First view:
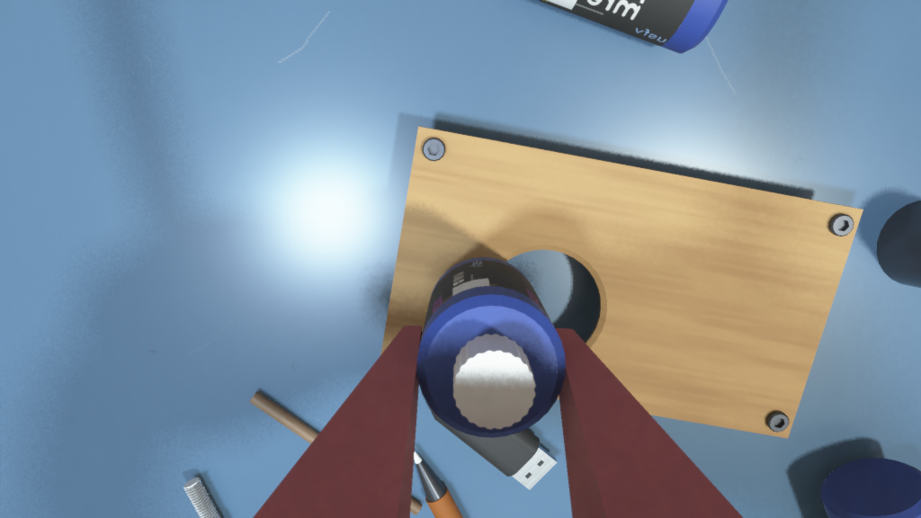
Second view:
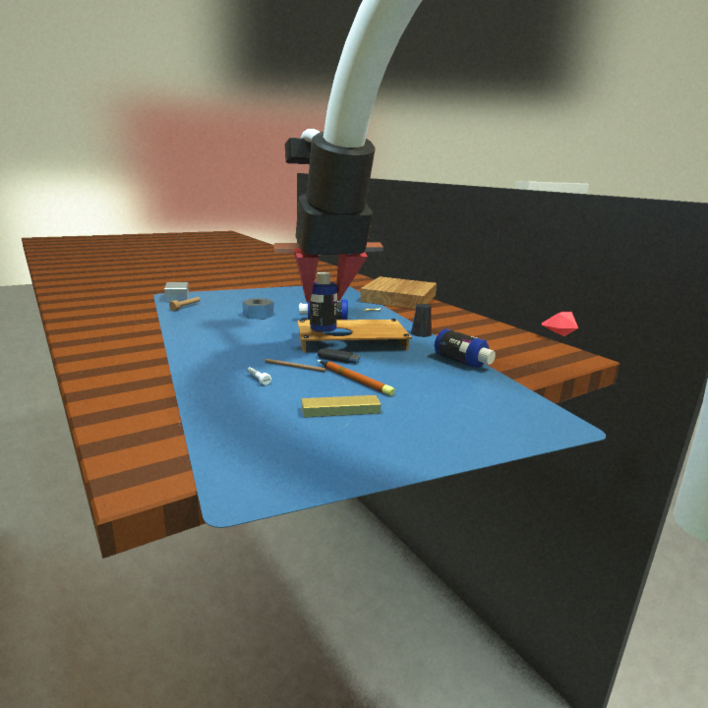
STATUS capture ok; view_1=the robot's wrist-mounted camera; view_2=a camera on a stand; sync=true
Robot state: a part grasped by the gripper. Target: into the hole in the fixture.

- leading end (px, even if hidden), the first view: (483, 309)
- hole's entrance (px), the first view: (541, 309)
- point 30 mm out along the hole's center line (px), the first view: (555, 344)
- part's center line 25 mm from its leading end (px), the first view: (486, 331)
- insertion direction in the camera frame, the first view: [0.00, -0.23, 0.97]
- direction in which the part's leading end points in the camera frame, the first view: [0.00, -0.16, 0.99]
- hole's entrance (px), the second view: (337, 331)
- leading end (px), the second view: (323, 329)
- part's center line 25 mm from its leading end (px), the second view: (323, 308)
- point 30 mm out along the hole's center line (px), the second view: (338, 307)
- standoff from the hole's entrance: 3.5 mm
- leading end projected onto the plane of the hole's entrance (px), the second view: (323, 331)
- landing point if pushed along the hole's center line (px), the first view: (482, 306)

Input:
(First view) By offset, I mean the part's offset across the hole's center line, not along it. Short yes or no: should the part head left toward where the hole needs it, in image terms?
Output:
No

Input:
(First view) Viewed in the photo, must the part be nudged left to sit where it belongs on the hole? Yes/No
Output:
No

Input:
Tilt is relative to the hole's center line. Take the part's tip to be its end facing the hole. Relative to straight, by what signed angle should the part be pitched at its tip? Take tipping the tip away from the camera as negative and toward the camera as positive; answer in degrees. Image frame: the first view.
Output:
+4°

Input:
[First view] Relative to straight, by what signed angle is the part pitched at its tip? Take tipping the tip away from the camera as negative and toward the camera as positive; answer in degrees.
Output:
-4°

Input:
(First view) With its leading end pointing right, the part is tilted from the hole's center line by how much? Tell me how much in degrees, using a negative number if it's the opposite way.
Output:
-1

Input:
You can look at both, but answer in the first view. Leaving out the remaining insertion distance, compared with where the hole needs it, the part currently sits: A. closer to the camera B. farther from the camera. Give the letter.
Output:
A

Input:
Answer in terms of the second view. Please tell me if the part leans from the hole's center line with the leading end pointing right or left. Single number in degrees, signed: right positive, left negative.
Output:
1
